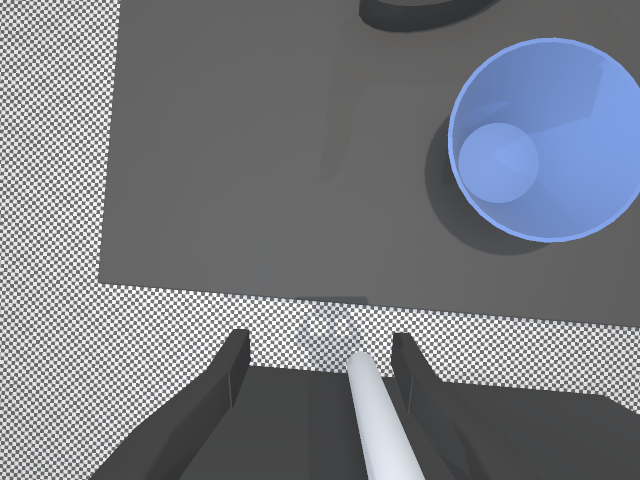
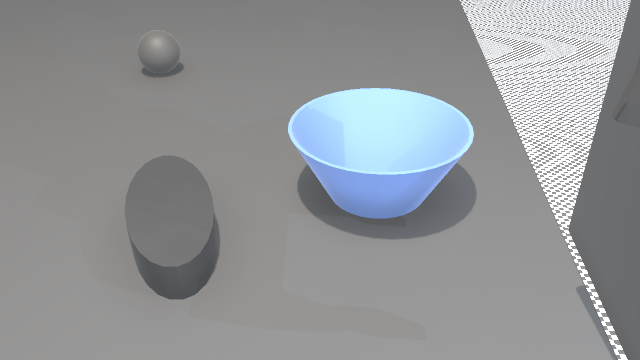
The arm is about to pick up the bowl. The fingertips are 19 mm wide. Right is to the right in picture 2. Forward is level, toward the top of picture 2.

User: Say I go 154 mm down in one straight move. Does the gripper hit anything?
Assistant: Yes.
